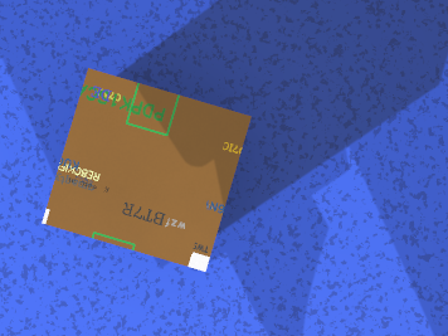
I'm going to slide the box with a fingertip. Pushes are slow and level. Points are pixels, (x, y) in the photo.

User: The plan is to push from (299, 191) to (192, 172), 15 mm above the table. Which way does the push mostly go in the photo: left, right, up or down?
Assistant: left

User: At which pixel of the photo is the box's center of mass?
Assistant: (149, 167)

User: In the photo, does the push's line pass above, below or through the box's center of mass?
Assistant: Through it

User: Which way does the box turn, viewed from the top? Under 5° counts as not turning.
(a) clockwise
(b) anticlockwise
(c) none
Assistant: c
